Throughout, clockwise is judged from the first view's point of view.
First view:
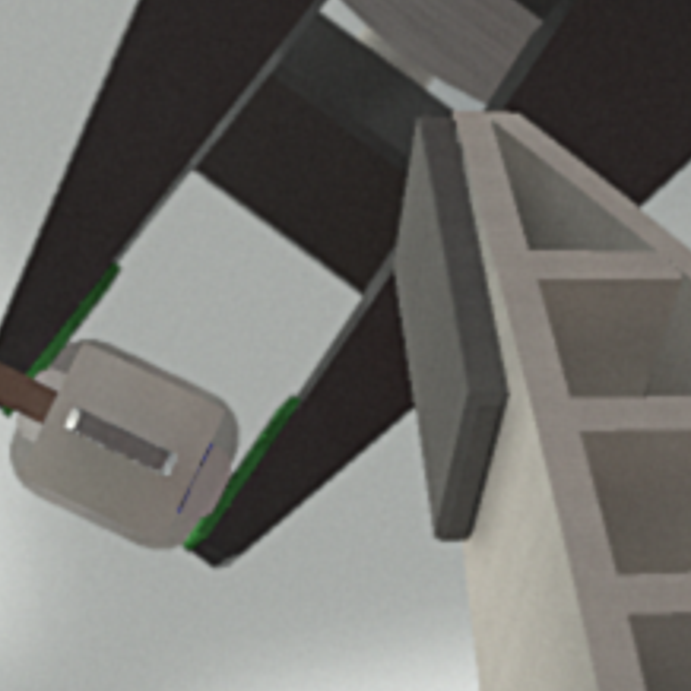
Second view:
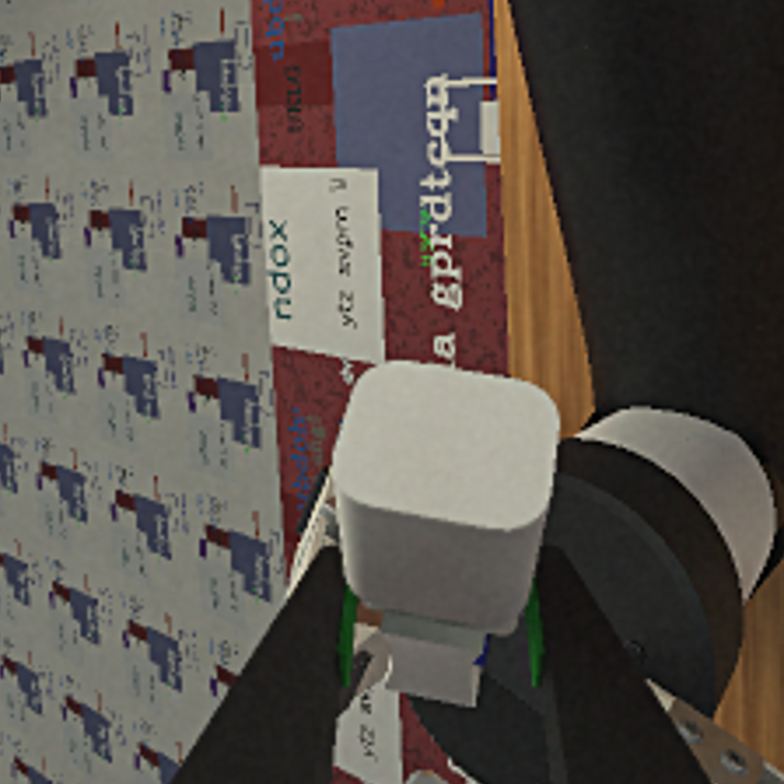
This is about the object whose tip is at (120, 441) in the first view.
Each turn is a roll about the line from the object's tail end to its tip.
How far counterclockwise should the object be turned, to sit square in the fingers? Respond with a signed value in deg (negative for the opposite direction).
-11
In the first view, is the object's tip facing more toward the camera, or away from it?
Toward
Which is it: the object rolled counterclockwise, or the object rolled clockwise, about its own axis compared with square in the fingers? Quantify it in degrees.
Counterclockwise, 11°
